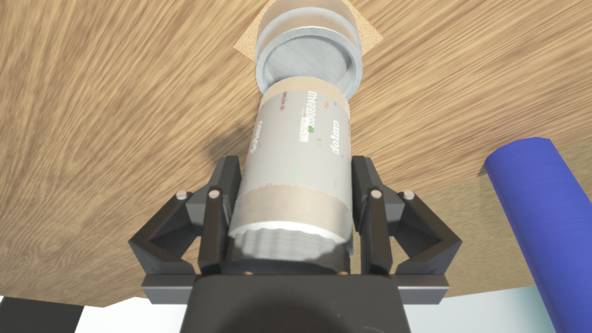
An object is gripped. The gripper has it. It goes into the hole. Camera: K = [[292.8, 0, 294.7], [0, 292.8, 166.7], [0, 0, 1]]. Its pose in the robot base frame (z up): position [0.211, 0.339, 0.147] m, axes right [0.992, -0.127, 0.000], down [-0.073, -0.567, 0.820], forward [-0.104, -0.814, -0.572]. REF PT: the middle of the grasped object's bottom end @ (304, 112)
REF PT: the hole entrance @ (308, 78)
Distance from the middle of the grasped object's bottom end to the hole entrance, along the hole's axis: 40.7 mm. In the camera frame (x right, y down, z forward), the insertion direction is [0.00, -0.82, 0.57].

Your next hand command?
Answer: Swing the object's tail end 5 degrees to the right and 2 degrees further from the camera, pivoting on its leading end. Shift the object 4 mm to the right and 4 mm further from the camera. Then slide it straight in.
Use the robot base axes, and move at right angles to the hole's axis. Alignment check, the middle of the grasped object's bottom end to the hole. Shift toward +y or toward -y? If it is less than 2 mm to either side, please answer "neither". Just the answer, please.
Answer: -y
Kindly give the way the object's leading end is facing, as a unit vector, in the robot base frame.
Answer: [0.09, -0.05, -0.99]
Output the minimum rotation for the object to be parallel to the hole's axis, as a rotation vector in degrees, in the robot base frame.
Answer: [3, 5, 0]
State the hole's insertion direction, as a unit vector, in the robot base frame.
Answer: [0.00, 0.00, -1.00]
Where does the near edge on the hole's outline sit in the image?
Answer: (307, 36)
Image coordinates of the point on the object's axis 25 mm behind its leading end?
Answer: (301, 139)
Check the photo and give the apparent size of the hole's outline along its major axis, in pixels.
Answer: 89 px
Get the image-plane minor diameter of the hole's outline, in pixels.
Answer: 73 px
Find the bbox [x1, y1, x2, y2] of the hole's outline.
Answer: [264, 36, 353, 110]
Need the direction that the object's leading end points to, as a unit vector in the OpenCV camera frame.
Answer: [0.09, -0.79, 0.60]
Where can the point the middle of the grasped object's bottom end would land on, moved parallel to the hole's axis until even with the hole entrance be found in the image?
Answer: (303, 73)
